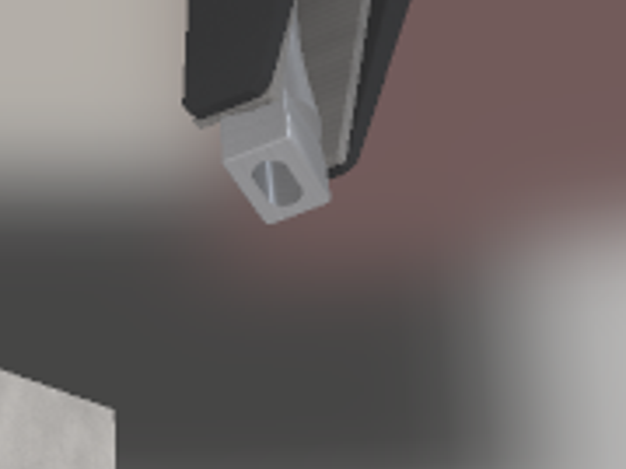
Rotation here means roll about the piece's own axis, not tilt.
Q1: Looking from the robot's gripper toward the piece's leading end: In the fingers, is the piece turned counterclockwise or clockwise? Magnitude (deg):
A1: Counterclockwise, 12 deg
